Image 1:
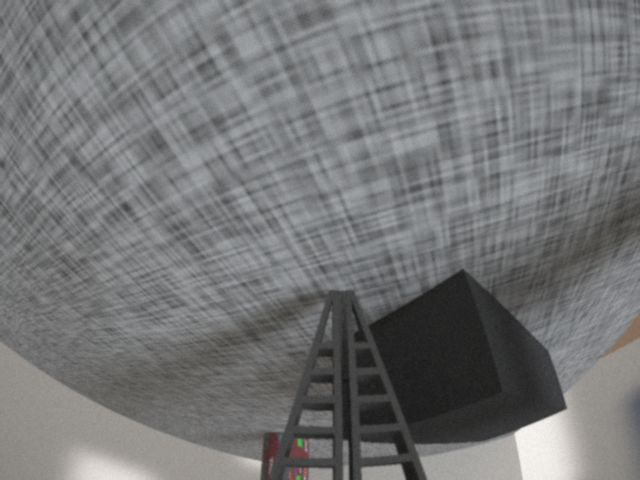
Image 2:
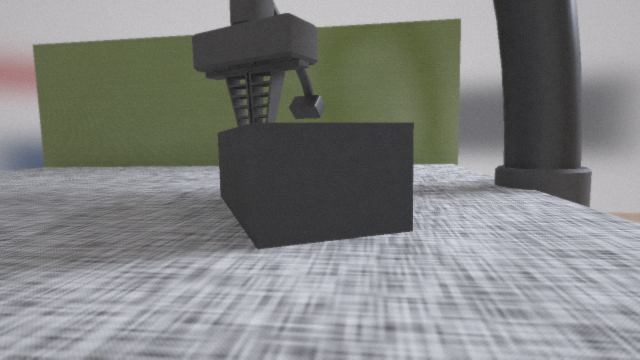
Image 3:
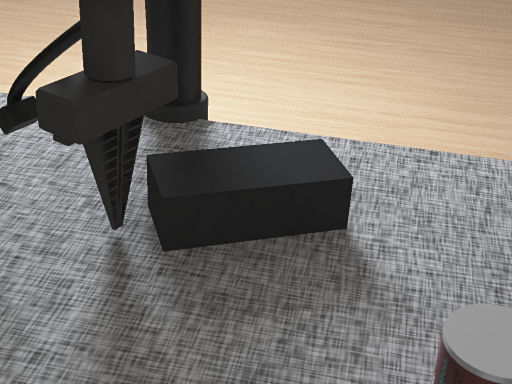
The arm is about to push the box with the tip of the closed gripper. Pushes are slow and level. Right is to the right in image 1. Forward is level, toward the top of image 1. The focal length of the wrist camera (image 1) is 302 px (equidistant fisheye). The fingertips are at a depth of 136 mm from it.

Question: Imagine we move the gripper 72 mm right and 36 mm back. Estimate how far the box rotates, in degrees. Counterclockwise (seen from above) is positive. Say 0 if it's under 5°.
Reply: -11

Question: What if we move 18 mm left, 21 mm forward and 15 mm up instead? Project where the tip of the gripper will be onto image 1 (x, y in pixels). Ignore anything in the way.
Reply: (296, 292)
